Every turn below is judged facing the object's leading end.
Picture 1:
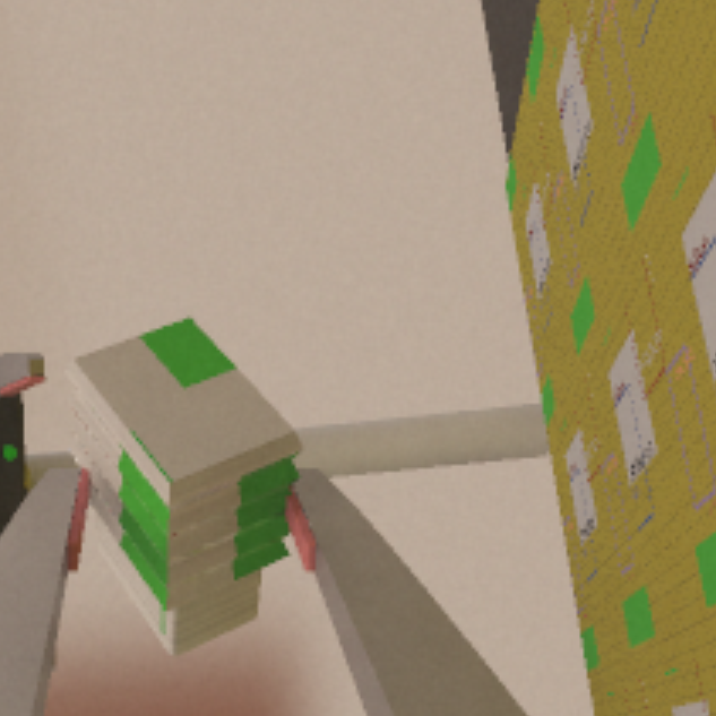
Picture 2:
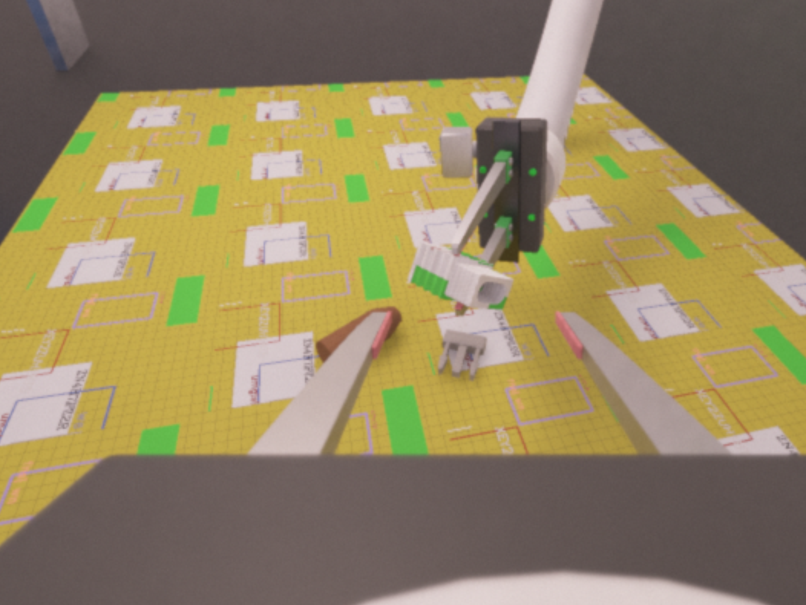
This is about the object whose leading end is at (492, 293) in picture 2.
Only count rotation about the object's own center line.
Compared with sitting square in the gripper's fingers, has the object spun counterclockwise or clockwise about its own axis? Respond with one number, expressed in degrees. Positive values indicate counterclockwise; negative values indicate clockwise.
-29

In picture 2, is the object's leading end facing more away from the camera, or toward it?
toward

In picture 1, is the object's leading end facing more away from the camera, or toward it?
away
